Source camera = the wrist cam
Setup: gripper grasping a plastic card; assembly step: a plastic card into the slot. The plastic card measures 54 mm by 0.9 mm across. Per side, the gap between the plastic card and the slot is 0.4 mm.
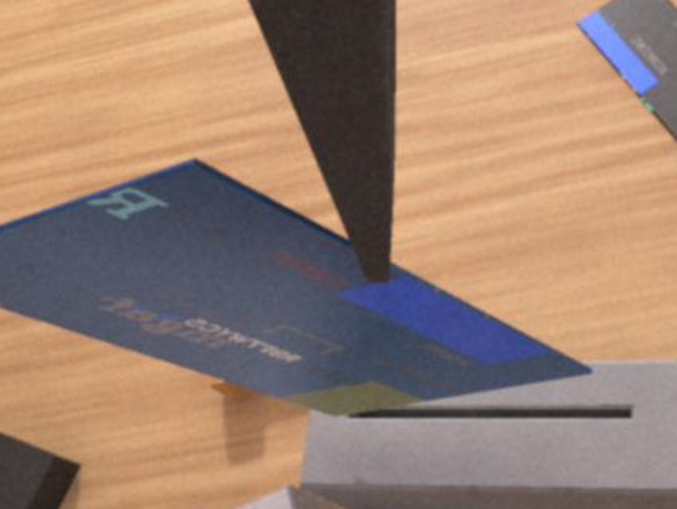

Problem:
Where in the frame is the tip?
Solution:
[455, 394]

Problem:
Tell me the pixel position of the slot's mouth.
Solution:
[484, 413]

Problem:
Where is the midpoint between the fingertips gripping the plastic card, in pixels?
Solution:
[150, 250]

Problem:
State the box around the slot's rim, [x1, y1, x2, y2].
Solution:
[349, 408, 628, 417]

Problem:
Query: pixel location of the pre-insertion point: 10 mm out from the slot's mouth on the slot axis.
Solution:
[470, 399]

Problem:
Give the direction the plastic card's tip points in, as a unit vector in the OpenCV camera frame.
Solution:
[0.52, 0.36, 0.78]

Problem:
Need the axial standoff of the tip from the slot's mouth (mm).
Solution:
14.6 mm

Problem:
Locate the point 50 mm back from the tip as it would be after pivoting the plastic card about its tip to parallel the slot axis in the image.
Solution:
[350, 296]

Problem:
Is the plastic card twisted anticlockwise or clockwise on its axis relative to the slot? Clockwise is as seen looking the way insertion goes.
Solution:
anticlockwise

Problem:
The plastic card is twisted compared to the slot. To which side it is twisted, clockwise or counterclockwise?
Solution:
Counterclockwise

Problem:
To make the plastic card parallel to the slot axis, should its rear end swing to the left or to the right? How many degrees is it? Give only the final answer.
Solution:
right, 18 degrees

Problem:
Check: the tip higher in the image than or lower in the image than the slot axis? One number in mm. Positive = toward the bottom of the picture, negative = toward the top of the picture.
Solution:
0.3

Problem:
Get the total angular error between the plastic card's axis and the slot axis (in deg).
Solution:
18 degrees
